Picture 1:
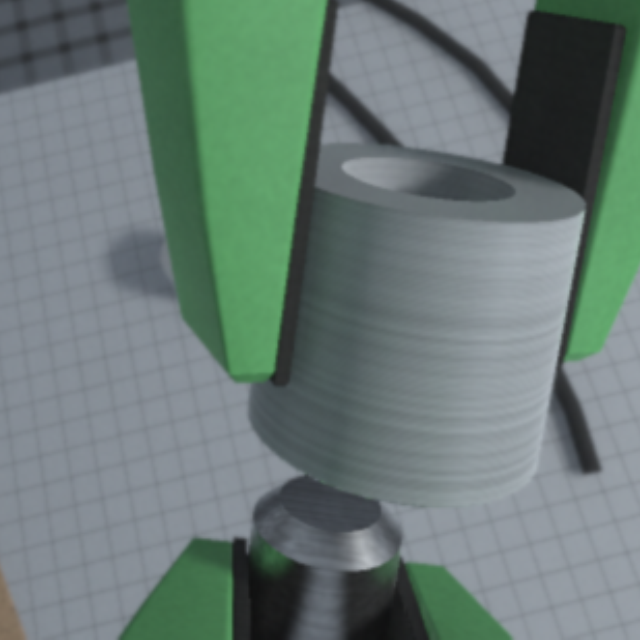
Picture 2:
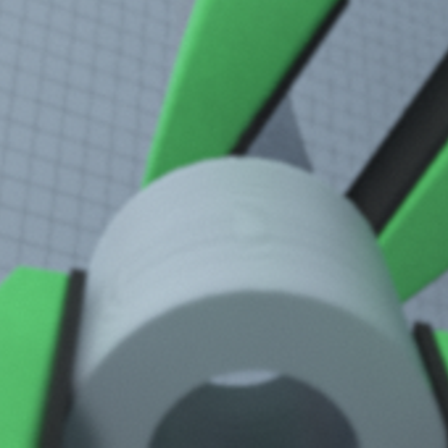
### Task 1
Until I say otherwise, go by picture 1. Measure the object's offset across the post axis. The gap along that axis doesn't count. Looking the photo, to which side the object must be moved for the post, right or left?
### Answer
Left
